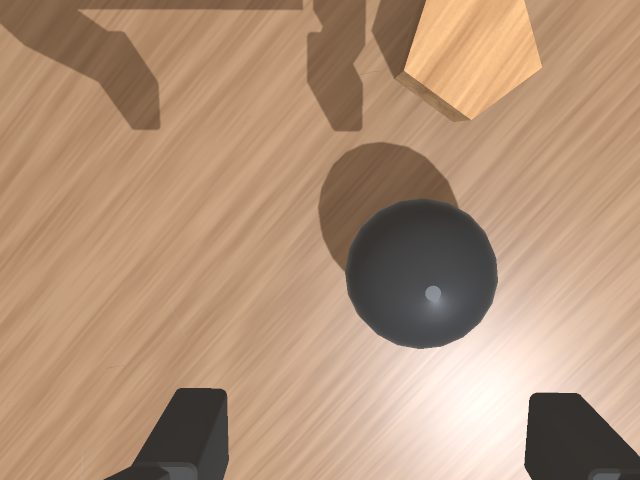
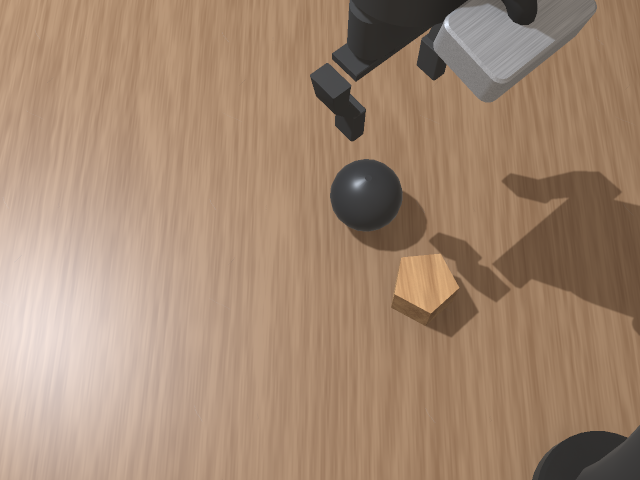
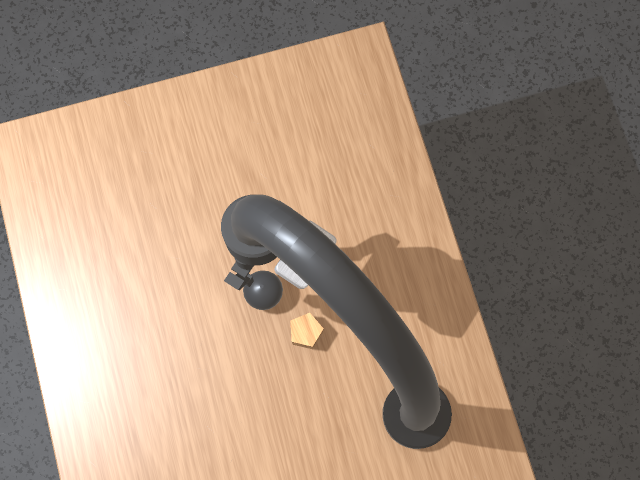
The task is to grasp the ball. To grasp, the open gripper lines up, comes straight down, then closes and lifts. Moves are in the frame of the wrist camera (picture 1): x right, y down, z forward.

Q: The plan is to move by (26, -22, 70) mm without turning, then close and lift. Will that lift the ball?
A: No.
